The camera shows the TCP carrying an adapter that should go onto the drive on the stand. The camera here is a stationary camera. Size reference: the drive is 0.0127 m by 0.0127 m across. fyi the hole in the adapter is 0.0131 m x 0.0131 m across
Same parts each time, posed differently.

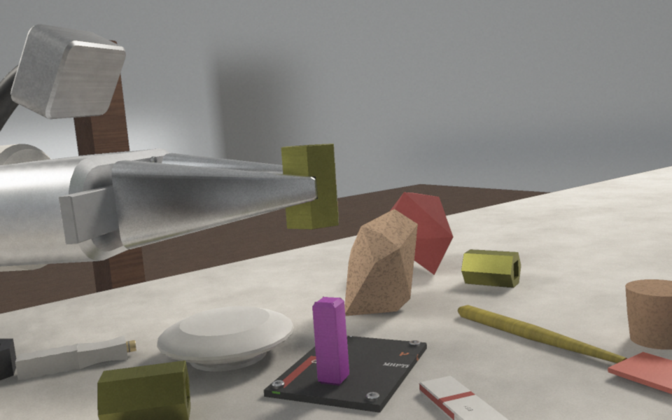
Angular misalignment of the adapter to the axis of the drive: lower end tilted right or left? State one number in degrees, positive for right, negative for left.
0
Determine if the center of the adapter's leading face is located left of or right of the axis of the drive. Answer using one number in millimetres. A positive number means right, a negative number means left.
-4
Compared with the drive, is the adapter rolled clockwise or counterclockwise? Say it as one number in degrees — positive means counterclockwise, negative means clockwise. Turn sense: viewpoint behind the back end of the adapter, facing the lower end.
-7
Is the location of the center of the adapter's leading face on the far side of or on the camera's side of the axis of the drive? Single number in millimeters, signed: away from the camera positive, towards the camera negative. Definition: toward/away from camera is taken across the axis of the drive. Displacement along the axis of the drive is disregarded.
-2
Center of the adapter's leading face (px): (313, 224)

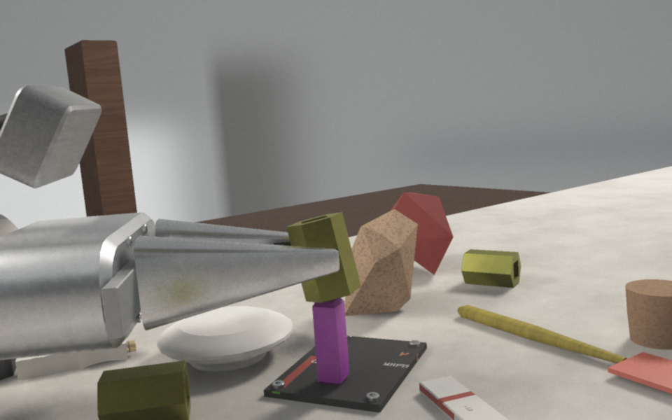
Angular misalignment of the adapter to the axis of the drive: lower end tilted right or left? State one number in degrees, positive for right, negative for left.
10
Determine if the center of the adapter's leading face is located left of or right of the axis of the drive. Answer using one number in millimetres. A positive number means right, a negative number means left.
3
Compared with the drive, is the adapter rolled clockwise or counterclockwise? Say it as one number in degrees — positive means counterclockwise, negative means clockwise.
30
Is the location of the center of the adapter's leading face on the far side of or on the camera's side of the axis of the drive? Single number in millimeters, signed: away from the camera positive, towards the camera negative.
-2
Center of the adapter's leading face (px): (333, 294)

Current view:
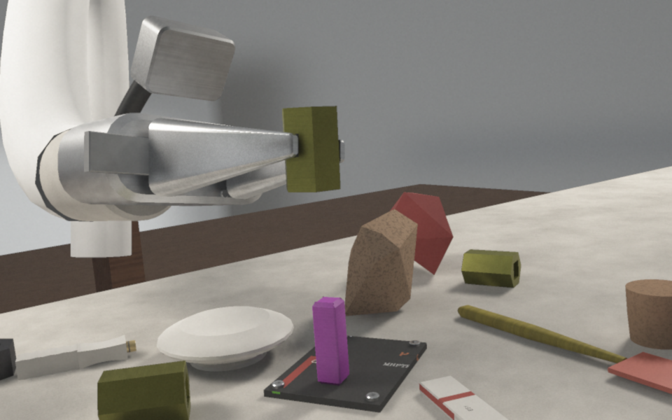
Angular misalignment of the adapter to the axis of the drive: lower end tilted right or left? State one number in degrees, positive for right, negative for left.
-1
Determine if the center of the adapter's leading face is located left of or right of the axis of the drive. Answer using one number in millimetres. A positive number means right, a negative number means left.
-3
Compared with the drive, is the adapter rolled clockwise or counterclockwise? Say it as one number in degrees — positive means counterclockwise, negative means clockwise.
1
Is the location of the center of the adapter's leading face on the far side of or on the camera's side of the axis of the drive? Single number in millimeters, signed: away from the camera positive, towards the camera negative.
-6
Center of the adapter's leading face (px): (313, 189)

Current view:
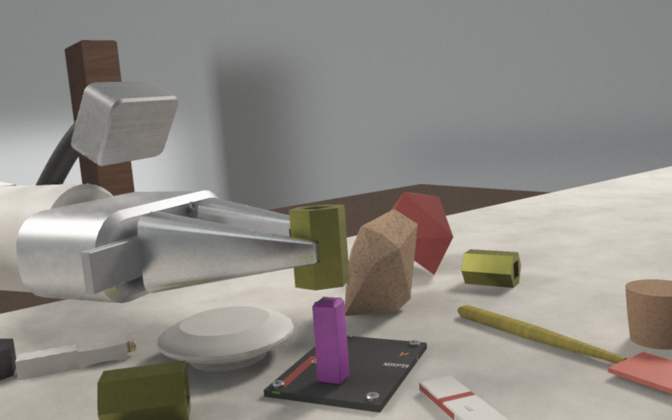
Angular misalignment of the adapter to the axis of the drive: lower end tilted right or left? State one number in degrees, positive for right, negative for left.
0
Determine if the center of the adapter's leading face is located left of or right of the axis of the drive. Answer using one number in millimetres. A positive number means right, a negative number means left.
-2
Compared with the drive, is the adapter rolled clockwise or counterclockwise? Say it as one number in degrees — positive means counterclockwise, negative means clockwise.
-20
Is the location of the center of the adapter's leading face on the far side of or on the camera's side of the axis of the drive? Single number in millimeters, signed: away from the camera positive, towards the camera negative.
1
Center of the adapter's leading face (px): (322, 284)

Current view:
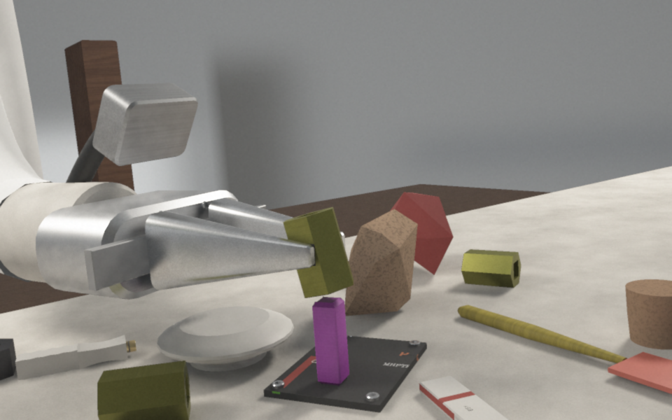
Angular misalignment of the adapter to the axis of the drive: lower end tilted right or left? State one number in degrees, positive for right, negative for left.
12
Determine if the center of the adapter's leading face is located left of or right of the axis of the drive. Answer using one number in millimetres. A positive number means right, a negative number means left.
1
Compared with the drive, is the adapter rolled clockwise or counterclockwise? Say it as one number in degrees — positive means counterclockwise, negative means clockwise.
-7
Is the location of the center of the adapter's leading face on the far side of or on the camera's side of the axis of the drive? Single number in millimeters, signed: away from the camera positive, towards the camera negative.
-2
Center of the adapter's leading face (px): (329, 289)

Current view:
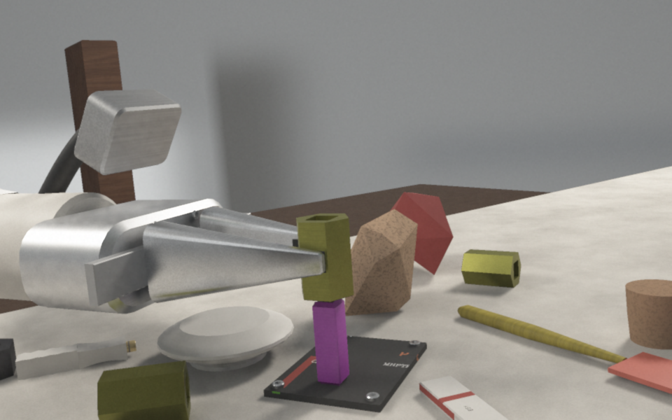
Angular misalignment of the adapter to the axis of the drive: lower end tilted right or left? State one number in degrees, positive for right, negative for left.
0
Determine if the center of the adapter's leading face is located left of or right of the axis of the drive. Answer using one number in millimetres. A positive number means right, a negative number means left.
0
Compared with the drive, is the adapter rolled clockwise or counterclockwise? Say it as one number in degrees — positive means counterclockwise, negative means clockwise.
0
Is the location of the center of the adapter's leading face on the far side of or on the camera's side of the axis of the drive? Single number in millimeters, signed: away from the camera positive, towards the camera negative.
0
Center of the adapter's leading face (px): (327, 293)

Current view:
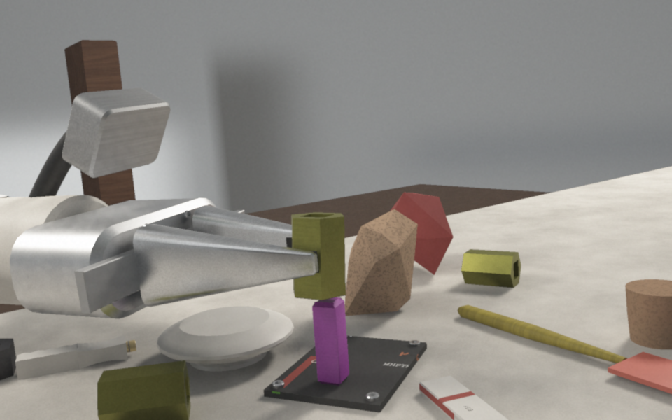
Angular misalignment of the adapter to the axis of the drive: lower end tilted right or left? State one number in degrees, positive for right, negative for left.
-3
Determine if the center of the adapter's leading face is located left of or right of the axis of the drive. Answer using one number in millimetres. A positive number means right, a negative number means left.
-4
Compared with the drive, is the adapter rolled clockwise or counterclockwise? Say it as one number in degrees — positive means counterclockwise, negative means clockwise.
0
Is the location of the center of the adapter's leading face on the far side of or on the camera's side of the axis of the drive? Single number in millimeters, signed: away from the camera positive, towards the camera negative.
-4
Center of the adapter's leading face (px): (319, 293)

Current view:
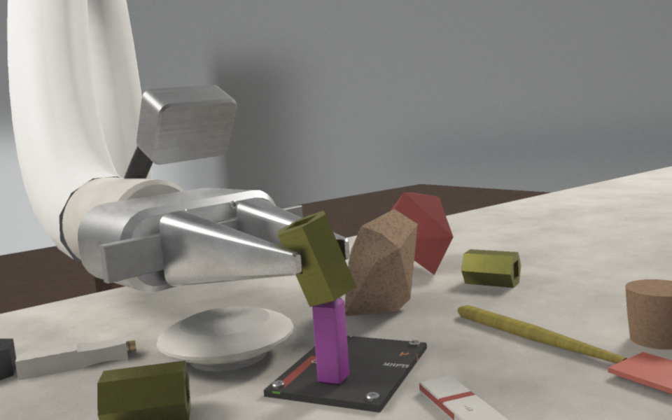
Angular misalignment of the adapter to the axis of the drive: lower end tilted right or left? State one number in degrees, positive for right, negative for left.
19
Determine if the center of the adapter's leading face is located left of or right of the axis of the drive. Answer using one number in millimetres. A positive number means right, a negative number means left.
2
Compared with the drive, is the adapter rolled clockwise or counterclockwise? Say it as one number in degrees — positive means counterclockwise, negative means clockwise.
-1
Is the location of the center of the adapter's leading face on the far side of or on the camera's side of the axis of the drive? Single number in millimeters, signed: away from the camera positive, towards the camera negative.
-4
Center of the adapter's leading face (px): (332, 293)
